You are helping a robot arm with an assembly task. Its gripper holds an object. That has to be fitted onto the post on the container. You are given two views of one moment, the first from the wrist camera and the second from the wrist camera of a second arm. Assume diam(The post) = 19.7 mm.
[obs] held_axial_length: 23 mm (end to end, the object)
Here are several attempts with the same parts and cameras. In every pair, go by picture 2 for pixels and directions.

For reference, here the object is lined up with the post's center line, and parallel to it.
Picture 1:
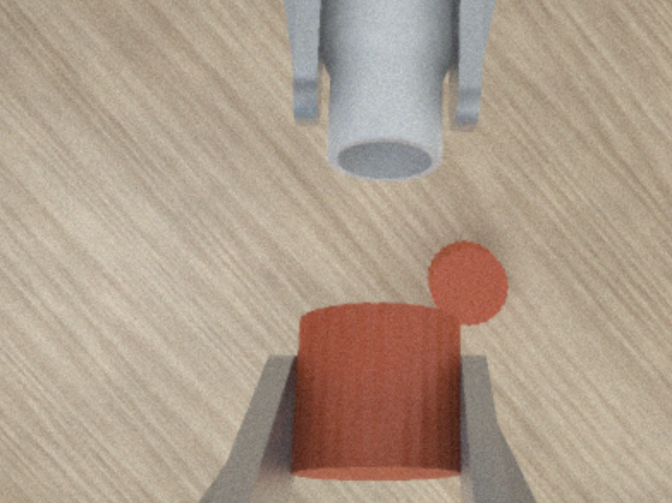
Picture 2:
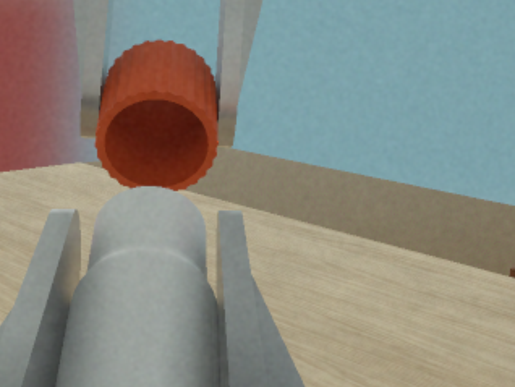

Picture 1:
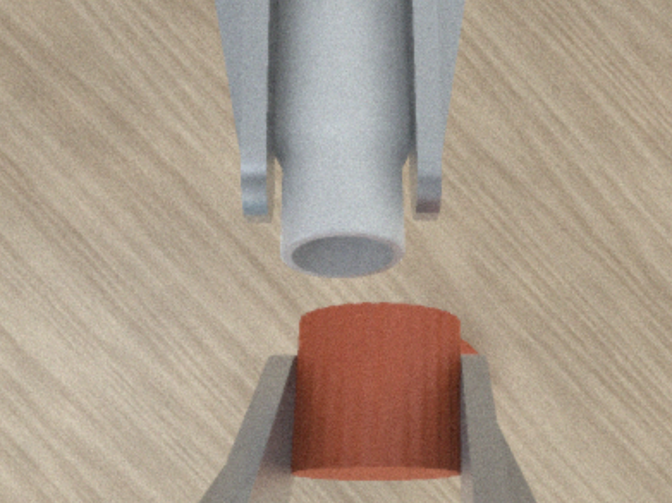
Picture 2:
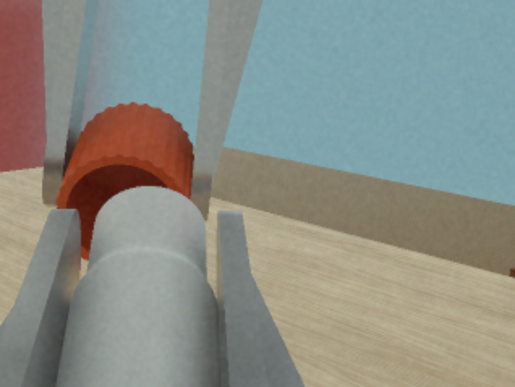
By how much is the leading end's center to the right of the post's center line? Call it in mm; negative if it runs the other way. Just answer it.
-5.4
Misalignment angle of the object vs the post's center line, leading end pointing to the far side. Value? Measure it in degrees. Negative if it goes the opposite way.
-5

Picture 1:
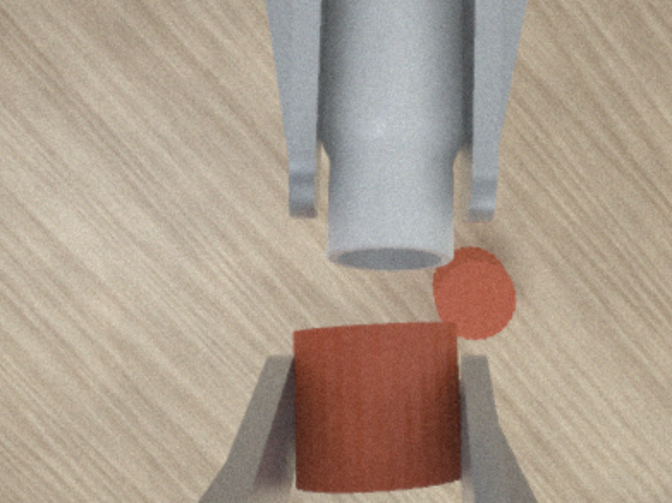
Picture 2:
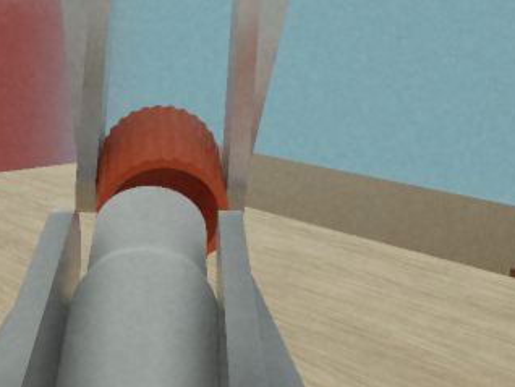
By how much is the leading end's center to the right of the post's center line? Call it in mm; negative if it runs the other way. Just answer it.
2.2
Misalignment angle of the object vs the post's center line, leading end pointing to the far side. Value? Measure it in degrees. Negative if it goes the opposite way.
-6

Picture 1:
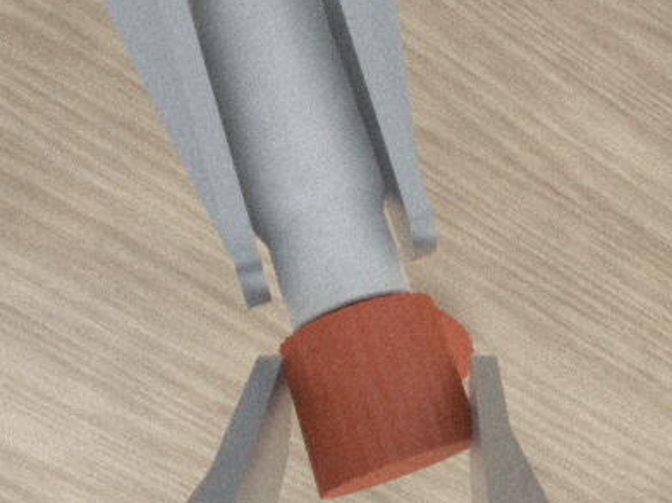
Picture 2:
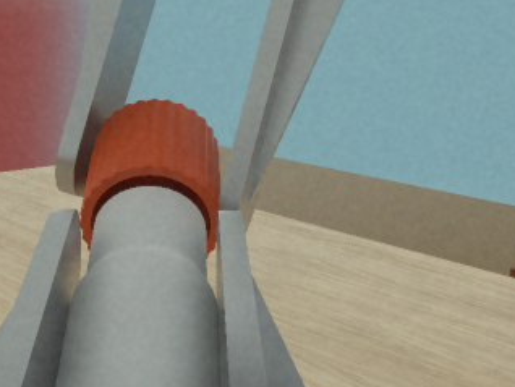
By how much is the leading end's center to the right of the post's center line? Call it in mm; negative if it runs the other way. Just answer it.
0.0
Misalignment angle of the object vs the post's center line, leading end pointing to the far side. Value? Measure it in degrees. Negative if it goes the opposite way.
0

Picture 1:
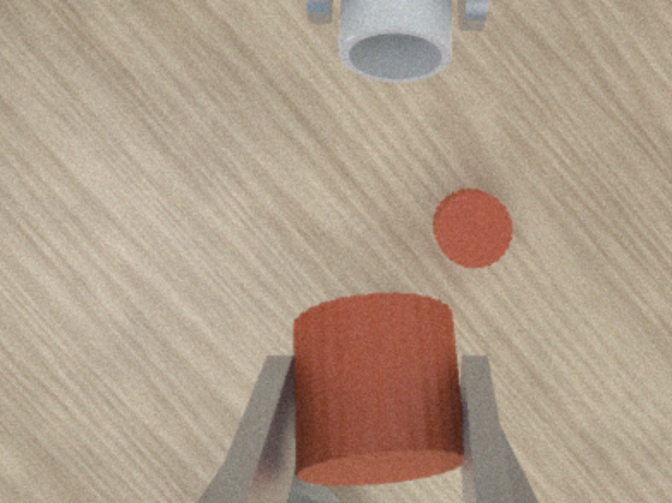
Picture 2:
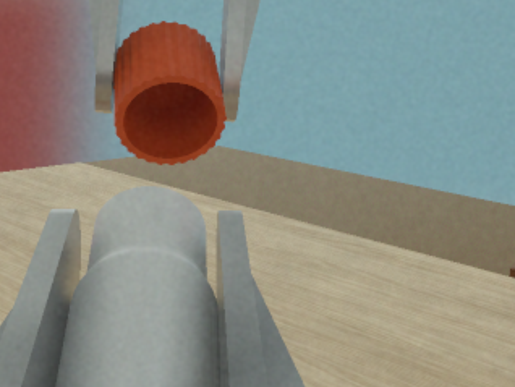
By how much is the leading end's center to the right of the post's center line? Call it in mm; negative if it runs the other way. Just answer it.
2.7
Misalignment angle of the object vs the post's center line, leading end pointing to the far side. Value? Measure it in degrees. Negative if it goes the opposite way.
5
